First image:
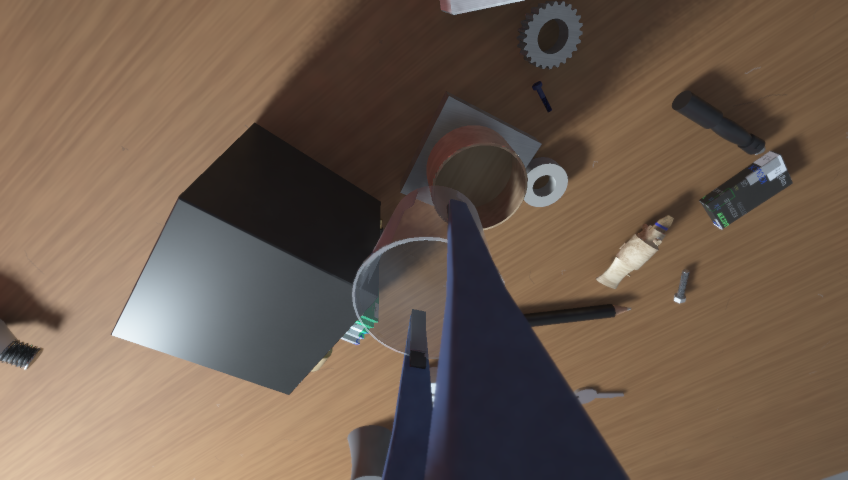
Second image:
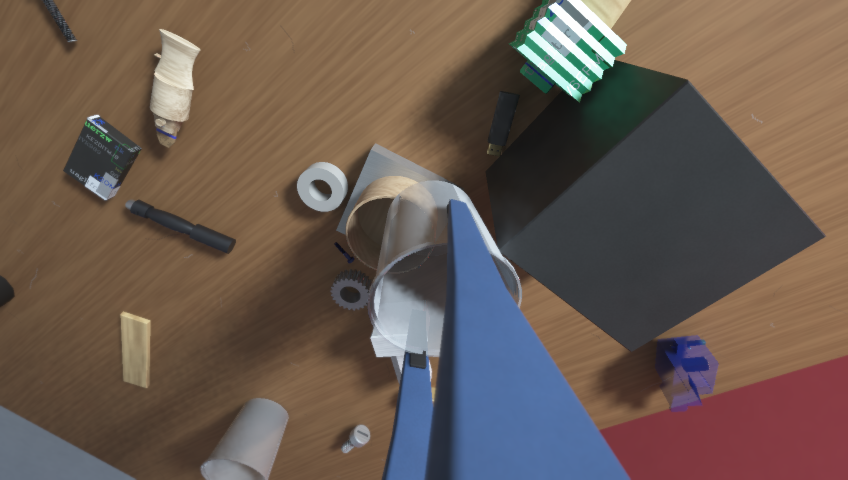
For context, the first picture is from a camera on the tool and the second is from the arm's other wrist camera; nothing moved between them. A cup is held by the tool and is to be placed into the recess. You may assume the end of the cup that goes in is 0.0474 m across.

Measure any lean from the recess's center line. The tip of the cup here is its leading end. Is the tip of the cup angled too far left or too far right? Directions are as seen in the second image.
Too far left
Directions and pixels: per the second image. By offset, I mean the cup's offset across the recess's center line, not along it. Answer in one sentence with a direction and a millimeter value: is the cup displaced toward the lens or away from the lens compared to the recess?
It is displaced 21.5 mm toward the lens.
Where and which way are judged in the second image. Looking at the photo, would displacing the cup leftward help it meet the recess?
Yes
